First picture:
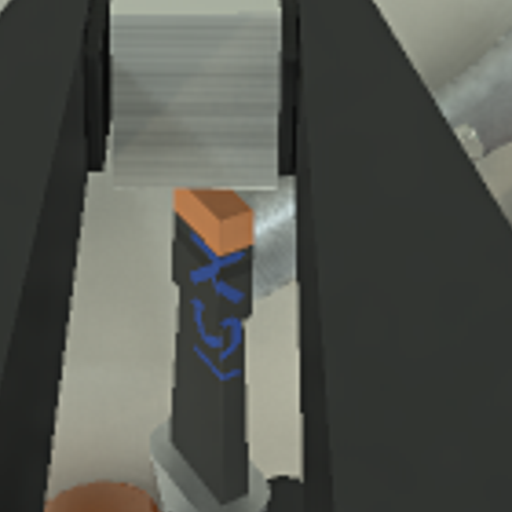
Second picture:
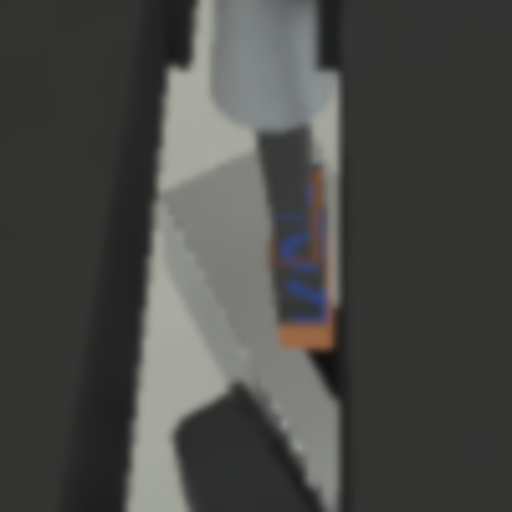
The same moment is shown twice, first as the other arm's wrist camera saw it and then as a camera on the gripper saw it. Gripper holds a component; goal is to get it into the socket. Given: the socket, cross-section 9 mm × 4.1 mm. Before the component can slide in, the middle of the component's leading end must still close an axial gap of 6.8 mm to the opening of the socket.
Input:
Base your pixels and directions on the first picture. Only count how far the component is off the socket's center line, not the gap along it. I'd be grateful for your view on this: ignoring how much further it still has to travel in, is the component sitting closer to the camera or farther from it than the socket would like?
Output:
farther
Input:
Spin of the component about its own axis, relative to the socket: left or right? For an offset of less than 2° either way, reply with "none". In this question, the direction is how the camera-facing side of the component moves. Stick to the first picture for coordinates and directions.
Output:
right
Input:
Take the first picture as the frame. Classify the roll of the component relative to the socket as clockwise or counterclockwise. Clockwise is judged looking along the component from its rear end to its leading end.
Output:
clockwise
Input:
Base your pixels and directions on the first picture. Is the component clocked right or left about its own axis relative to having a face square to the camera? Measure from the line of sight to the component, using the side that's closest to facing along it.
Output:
right
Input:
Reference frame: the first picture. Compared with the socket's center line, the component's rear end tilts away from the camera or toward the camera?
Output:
away
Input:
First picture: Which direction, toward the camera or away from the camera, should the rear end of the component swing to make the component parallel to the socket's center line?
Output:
toward
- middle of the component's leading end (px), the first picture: (213, 192)
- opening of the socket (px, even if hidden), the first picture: (199, 133)
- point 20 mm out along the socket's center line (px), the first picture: (199, 323)
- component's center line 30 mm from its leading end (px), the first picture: (209, 429)
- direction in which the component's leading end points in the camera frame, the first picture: [0.03, -0.86, -0.51]
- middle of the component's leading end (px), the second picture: (306, 302)
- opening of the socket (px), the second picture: (329, 344)
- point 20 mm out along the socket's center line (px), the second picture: (335, 243)
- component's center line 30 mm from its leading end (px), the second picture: (280, 77)
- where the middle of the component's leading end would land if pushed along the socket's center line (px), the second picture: (305, 334)
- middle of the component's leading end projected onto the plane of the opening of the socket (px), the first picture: (213, 125)
